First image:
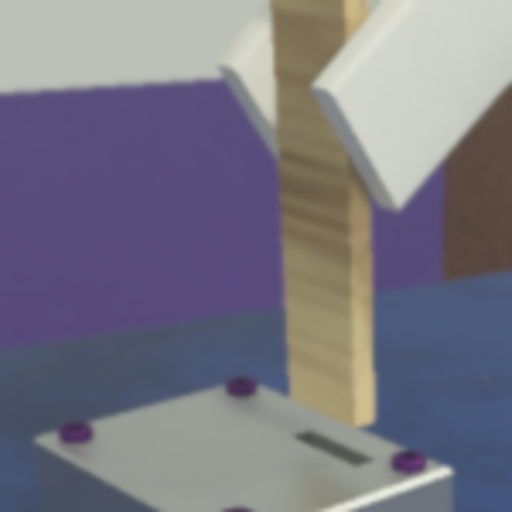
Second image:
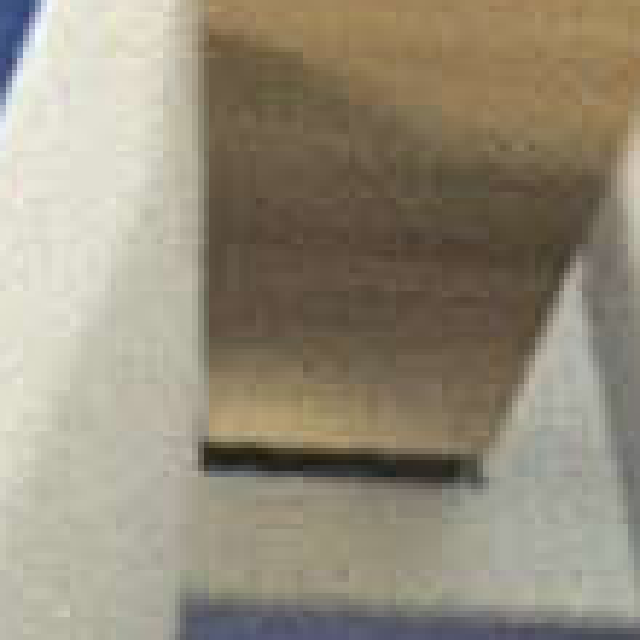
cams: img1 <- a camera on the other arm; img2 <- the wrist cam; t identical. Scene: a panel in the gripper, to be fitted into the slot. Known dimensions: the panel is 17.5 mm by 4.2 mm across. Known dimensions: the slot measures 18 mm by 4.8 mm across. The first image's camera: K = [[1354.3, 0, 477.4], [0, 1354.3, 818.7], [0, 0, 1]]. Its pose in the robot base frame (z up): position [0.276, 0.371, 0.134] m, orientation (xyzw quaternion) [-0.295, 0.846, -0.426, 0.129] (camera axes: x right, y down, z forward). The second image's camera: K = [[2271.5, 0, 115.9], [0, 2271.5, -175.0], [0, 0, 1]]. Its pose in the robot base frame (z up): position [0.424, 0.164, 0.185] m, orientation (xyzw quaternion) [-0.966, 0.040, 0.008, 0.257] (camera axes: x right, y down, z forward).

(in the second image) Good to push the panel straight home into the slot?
Yes. It's lined up and straight, so push it straight in.
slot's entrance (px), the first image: [332, 448]
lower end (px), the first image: [331, 411]
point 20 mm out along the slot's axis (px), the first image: [328, 334]
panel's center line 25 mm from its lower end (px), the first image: [326, 262]
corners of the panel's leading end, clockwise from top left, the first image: [290, 400], [309, 395], [373, 422], [354, 428]
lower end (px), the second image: [346, 413]
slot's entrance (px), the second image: [340, 441]
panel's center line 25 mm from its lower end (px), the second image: [373, 282]
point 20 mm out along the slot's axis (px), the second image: [358, 348]
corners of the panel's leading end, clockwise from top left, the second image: [204, 372], [490, 386], [492, 456], [201, 441]
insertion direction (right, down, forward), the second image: [0.04, 0.50, 0.87]
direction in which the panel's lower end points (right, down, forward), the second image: [0.03, 0.49, 0.87]
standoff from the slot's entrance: 6.6 mm
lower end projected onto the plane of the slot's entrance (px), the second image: [341, 442]
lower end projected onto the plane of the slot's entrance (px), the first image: [332, 448]
